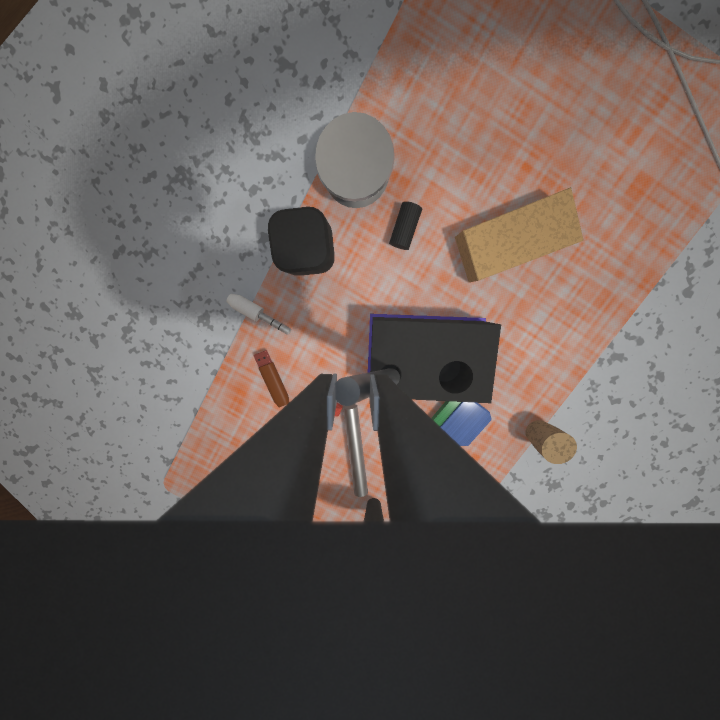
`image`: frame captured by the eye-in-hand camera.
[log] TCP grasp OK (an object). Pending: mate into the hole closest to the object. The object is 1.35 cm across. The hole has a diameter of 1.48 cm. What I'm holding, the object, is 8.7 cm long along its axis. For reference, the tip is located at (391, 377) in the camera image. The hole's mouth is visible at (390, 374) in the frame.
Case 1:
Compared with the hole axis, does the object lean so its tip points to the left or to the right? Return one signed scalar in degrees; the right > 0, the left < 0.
17.1
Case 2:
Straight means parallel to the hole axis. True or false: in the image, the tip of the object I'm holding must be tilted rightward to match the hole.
False
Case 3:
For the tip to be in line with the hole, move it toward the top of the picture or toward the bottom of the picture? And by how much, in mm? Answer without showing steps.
1.2 mm up
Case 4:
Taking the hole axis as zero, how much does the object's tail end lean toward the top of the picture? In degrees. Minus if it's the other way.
9.4
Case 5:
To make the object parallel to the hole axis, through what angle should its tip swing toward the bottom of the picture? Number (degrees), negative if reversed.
-9.4
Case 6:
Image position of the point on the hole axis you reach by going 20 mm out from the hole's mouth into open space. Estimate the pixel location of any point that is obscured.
(392, 381)
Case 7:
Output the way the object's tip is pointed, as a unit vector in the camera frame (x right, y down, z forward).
[0.34, -0.02, 0.94]
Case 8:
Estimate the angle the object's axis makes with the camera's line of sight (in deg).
14.5
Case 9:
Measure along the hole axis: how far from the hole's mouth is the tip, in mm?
Hard to tell from nearly end-on: about 0 to 13 mm. A side view would help.
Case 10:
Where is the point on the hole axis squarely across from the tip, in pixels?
(390, 375)
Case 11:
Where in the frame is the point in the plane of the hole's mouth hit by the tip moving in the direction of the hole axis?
(390, 376)
